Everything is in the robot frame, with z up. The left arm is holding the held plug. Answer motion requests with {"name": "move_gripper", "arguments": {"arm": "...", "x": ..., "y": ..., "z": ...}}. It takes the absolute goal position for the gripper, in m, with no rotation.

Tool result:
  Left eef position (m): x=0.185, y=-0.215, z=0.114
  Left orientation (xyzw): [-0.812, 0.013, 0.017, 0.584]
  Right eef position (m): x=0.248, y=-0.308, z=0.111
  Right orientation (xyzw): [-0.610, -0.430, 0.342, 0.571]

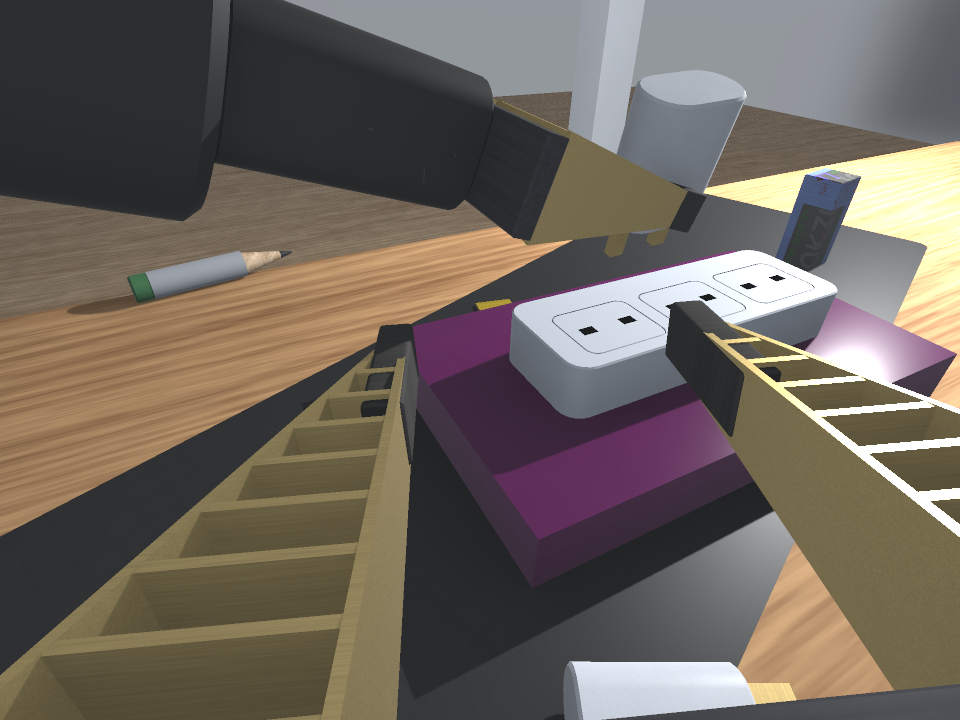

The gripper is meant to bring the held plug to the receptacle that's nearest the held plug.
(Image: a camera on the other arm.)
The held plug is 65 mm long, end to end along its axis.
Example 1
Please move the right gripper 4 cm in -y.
{"name": "move_gripper", "arguments": {"arm": "right", "x": 0.248, "y": -0.348, "z": 0.111}}
